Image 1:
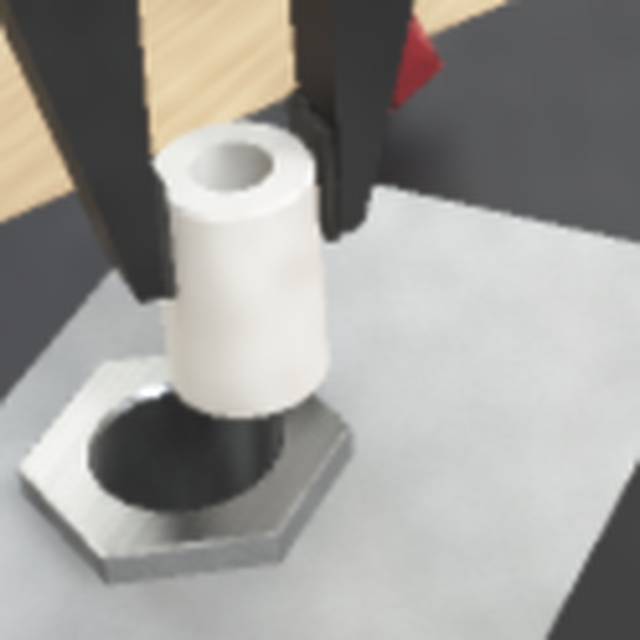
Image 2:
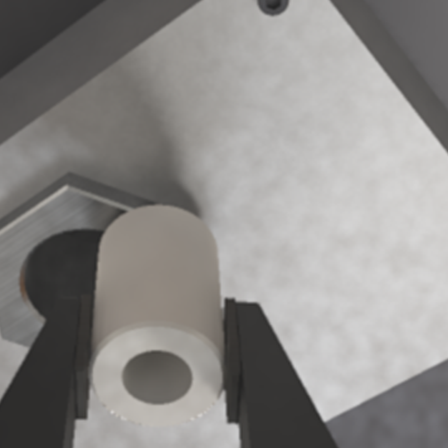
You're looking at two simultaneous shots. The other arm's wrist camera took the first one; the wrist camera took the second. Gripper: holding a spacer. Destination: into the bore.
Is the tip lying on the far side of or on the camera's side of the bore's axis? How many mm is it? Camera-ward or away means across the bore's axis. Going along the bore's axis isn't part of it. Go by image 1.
Far side, 9.9 mm
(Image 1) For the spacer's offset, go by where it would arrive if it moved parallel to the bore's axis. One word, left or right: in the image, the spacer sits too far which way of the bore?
right
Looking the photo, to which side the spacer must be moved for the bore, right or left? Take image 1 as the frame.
Left
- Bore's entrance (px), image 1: [185, 444]
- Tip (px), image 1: [248, 364]
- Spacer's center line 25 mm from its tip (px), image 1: [232, 178]
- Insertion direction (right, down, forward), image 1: [0.00, 0.84, 0.55]
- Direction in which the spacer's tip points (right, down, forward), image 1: [-0.01, 0.84, 0.54]
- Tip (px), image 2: [158, 255]
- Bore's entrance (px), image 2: [87, 286]
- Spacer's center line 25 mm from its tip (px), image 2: [157, 369]
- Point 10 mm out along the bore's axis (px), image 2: [82, 328]
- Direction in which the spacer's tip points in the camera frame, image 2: [0.07, -0.51, 0.86]
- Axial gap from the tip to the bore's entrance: 1.2 mm
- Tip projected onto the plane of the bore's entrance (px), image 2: [158, 250]
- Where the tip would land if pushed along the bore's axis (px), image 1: [249, 373]
